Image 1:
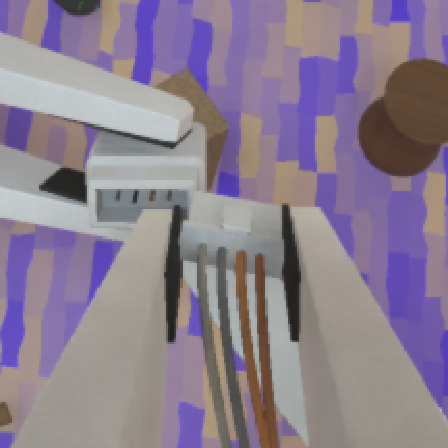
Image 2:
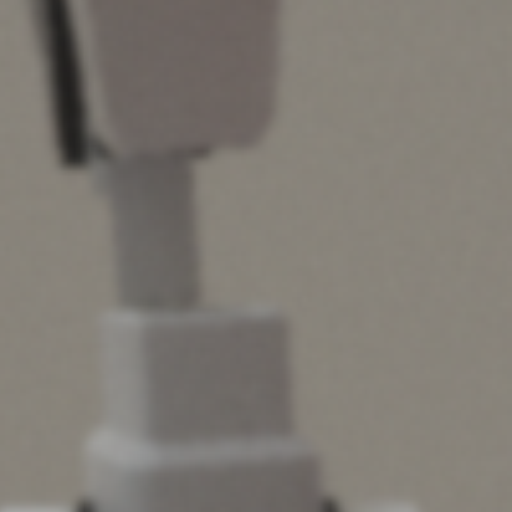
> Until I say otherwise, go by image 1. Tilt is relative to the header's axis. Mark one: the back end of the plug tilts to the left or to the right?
left
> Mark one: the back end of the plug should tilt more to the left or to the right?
right
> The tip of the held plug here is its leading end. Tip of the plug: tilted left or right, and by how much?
Right by 3°
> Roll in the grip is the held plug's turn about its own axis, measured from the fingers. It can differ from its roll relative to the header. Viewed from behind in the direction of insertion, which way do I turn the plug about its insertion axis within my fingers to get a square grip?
Anticlockwise
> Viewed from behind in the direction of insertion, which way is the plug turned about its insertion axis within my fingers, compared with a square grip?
Clockwise
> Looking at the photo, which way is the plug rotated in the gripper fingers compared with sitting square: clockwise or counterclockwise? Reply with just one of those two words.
clockwise
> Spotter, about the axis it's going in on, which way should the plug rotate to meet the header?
Counterclockwise
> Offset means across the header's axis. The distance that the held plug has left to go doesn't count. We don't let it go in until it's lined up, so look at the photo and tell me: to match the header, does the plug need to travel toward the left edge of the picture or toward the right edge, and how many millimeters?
Toward the left edge, 16 mm
